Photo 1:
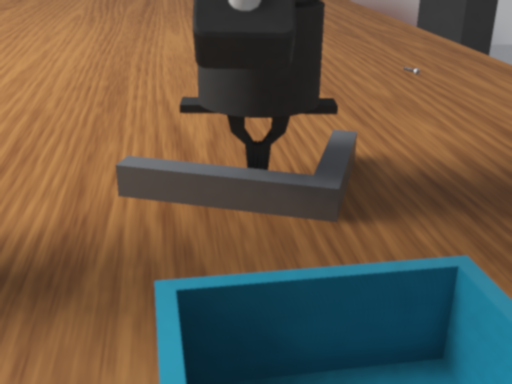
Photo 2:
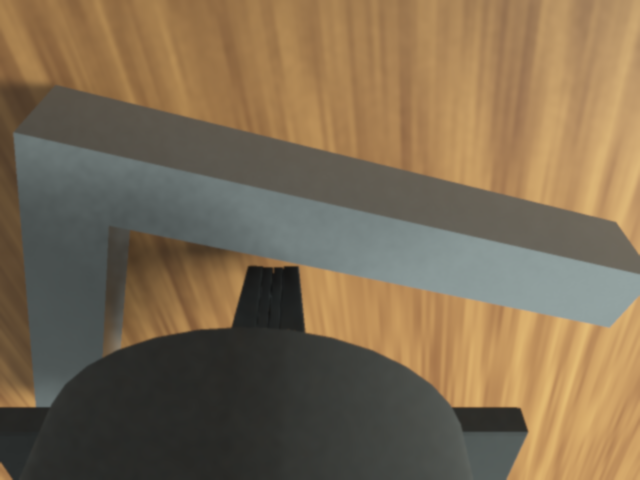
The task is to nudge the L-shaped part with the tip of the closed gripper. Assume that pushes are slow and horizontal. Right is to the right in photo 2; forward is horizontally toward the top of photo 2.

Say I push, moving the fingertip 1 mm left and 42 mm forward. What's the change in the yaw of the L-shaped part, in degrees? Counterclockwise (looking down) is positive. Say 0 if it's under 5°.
15

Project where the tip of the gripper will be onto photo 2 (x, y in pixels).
(258, 136)

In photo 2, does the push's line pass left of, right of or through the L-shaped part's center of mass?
Right of it

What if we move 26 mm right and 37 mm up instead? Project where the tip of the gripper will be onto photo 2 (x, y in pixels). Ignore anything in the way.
(387, 398)
